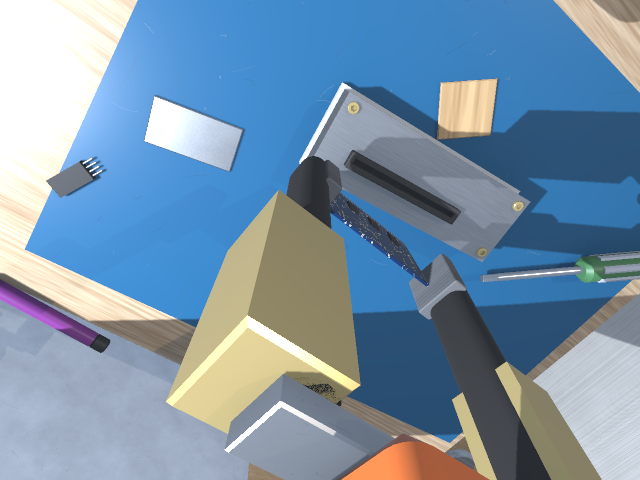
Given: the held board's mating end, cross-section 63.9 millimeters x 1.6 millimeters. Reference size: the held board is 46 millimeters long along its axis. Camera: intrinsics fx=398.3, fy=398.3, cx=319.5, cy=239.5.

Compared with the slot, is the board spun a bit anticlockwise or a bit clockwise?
clockwise
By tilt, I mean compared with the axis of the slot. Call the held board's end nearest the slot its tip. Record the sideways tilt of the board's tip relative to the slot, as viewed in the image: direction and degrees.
Right, 2°
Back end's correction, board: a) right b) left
a
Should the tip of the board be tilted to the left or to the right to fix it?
The tip should be tilted to the left.
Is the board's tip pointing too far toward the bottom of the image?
Yes
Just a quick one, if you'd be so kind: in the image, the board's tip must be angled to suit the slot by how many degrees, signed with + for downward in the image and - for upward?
-2°
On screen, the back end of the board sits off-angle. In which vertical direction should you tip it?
Down
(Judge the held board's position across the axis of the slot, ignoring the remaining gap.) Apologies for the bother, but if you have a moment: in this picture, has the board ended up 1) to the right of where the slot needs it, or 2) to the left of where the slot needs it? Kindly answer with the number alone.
2
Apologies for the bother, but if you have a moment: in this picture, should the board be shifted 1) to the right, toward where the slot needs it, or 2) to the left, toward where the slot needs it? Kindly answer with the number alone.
1
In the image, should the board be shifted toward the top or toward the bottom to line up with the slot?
Toward the top
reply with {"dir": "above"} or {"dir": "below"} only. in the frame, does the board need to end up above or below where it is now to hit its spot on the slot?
{"dir": "above"}
